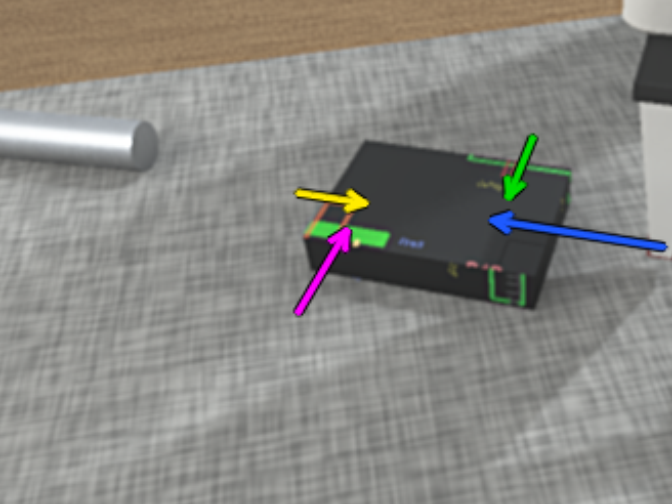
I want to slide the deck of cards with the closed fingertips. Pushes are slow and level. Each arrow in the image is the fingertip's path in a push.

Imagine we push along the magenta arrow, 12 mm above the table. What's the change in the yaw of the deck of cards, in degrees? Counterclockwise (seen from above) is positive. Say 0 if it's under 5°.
-17
